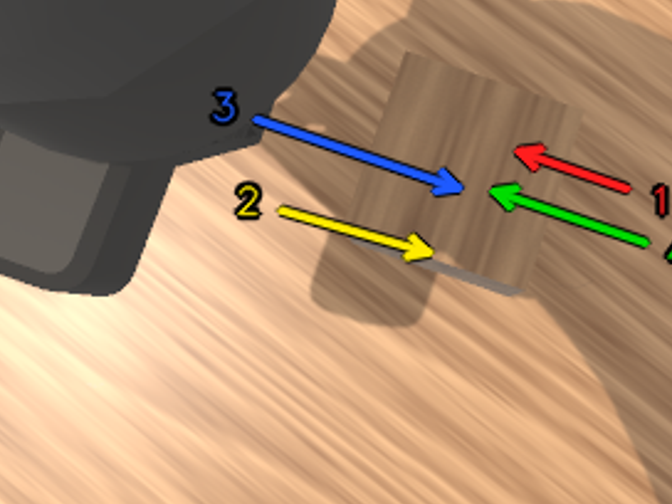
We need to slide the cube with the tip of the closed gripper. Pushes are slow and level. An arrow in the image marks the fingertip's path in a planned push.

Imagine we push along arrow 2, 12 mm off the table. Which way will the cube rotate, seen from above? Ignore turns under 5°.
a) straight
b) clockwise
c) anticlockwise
c

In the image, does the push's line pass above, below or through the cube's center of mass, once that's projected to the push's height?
Below it

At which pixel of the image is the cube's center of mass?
(460, 181)

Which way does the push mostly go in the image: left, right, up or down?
right

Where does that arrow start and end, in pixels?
From (281, 210) to (428, 252)
